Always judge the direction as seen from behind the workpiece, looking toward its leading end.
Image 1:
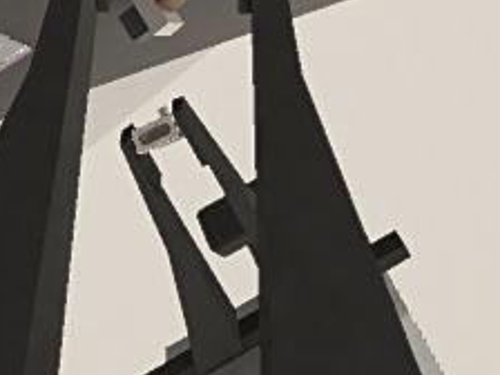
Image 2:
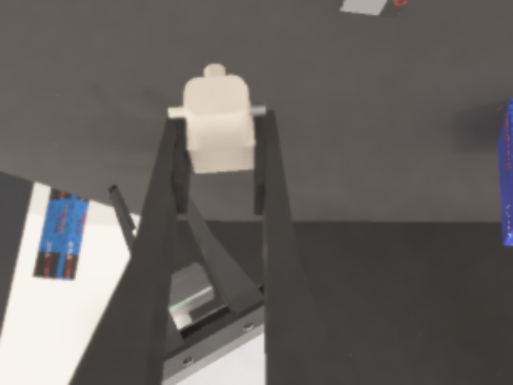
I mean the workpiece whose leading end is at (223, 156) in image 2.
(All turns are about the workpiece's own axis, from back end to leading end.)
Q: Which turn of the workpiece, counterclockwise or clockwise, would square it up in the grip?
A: Clockwise
